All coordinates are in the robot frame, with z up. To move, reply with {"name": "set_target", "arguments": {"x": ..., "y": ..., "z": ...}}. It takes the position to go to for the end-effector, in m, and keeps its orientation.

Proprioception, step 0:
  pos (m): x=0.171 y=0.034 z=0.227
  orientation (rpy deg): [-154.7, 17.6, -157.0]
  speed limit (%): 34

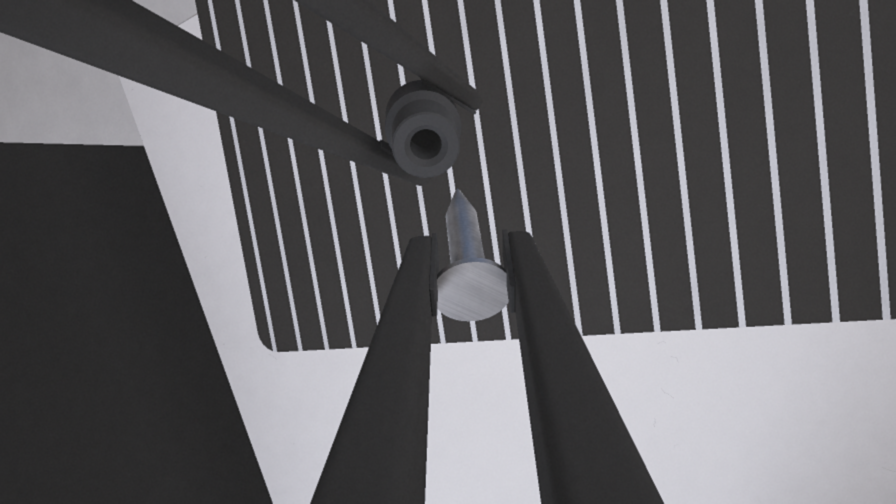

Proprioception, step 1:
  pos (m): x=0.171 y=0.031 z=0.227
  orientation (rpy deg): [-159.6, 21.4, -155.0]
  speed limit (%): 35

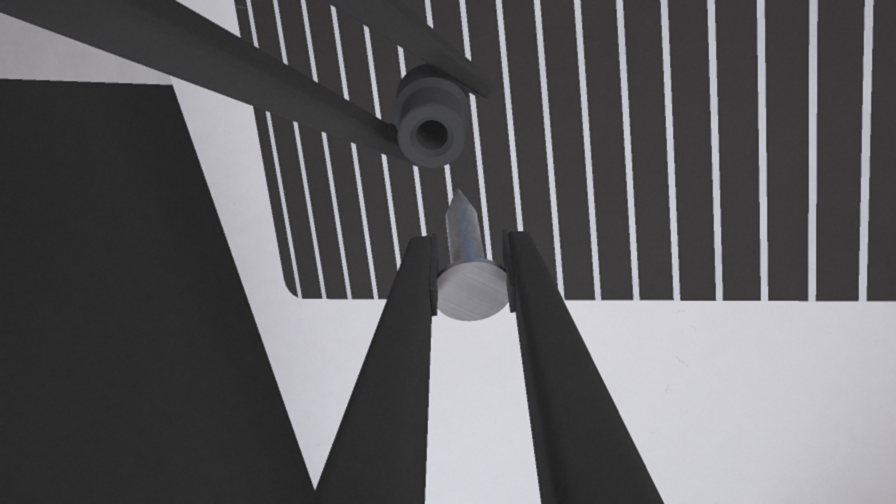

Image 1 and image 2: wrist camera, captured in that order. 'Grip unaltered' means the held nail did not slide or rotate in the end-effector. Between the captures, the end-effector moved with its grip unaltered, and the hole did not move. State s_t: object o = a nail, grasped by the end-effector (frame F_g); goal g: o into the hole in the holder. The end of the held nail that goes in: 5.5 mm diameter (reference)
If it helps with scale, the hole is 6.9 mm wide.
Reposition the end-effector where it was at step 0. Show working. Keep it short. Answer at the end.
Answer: Now at x=0.171 y=0.031 z=0.227
Move by x=0.000 y=0.003 z=0.000
x: 0.171 + 0.000 = 0.171
y: 0.031 + 0.003 = 0.034
z: 0.227 + 0.000 = 0.227
Answer: {"name": "set_target", "arguments": {"x": 0.171, "y": 0.034, "z": 0.227}}
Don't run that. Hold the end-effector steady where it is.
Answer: {"name": "set_target", "arguments": {"x": 0.171, "y": 0.031, "z": 0.227}}
